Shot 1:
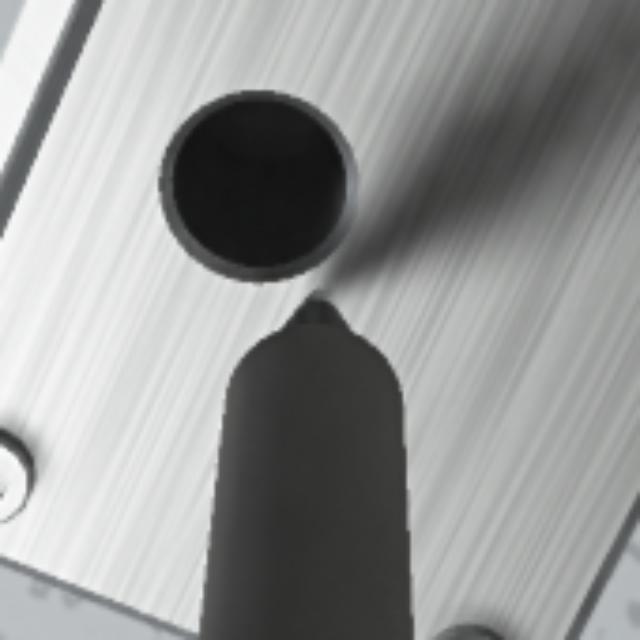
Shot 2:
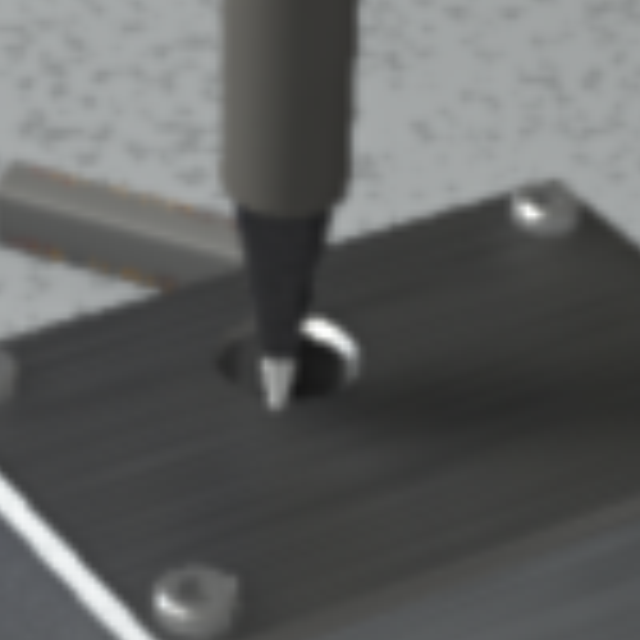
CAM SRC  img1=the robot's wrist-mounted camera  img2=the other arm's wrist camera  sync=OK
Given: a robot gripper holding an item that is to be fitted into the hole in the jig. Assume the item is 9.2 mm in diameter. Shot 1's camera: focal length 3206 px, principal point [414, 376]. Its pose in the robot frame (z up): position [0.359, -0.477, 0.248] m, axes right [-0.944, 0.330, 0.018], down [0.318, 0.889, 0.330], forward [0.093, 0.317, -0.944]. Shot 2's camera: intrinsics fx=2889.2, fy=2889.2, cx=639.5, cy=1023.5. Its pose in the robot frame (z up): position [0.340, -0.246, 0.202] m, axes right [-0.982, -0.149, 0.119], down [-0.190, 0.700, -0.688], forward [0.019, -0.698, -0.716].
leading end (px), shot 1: [317, 296]
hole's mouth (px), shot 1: [259, 187]
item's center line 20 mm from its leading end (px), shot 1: [313, 417]
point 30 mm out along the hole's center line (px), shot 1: [242, 362]
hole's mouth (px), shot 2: [286, 357]
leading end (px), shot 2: [277, 405]
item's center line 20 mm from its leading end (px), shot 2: [285, 164]
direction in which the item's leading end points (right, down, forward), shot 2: [-0.12, 0.69, 0.72]
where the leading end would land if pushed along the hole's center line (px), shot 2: [277, 409]
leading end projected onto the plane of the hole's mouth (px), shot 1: [317, 294]
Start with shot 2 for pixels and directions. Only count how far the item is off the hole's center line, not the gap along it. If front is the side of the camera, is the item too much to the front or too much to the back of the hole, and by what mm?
Too much to the front, 7 mm.
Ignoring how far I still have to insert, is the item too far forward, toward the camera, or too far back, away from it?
It's too far forward.
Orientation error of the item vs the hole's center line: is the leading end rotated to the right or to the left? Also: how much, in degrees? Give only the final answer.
0 deg
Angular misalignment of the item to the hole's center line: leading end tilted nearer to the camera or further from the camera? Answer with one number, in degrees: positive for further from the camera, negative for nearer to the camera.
0
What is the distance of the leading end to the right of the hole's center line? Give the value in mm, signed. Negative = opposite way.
-1
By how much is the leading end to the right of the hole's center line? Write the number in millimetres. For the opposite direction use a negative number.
-1
